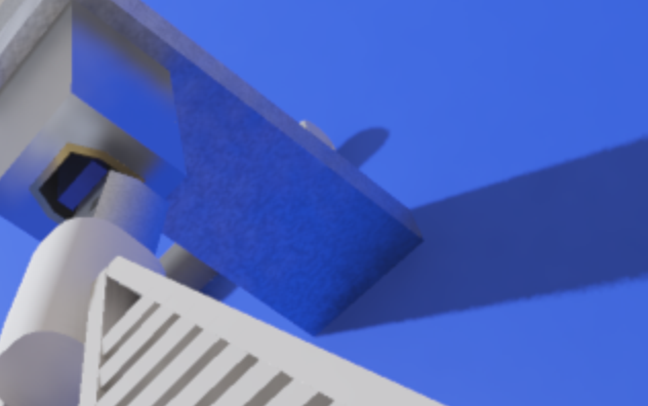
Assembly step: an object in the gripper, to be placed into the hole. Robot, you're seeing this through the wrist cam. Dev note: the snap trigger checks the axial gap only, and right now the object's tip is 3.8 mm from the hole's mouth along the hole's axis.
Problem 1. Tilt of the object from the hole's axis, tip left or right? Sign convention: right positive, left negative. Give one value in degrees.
+13

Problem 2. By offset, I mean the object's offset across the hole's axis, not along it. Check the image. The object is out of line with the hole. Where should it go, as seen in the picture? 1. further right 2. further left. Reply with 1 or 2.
2

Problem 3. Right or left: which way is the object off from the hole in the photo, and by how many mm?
Right, 4 mm

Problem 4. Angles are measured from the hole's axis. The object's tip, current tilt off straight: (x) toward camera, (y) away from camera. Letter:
x
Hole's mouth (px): (82, 189)
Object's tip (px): (121, 204)
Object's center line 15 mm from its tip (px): (93, 288)
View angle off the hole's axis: 30°
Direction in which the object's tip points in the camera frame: [0.22, -0.64, 0.74]
